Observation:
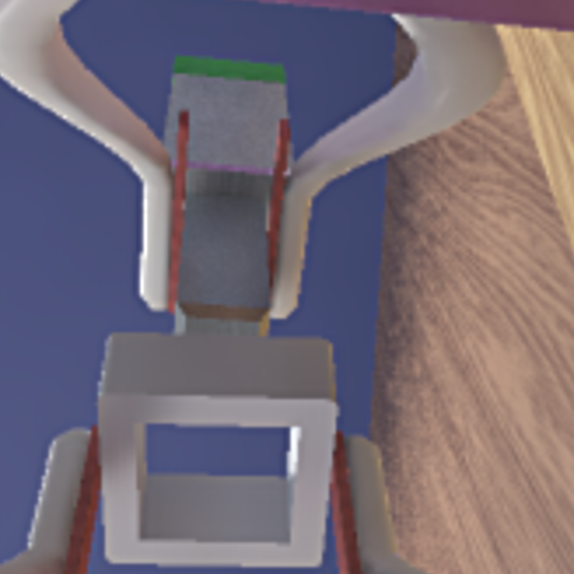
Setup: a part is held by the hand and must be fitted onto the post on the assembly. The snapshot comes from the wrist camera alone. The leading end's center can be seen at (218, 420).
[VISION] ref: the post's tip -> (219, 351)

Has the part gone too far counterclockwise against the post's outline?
Yes
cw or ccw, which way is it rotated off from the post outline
ccw
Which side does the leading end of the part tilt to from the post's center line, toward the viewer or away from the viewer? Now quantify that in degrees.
Toward, 5.8°
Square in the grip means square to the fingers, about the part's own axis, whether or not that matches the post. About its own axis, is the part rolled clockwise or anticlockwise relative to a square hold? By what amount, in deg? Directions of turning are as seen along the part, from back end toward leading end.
0.0°
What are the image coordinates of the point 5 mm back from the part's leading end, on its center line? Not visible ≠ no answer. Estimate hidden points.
(217, 452)
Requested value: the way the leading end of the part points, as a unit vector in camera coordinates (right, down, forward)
[-0.03, -0.61, 0.79]
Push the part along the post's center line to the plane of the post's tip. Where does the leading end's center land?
(220, 352)
